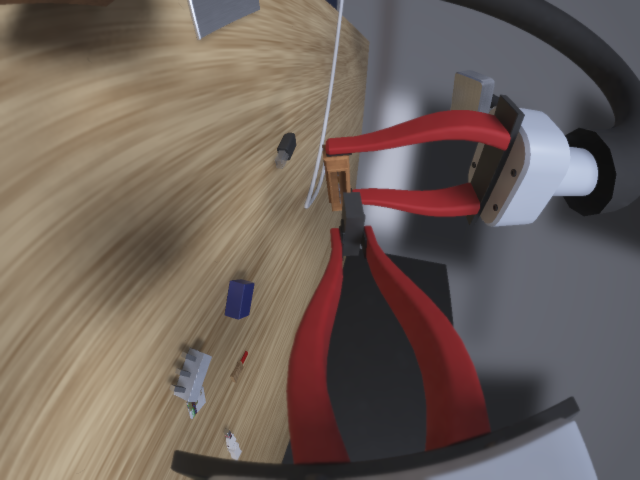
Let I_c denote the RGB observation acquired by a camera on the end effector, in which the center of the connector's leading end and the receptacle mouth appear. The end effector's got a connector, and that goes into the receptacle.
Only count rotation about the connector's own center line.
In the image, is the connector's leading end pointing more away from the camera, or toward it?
Away
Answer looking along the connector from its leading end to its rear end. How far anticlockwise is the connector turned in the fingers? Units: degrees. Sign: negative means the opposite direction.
2
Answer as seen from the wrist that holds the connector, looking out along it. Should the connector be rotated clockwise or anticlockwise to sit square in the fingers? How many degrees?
Anticlockwise, 2°
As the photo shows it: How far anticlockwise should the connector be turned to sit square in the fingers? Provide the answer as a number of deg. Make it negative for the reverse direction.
2
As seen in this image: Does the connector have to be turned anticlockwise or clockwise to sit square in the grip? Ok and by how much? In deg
Anticlockwise, 2°
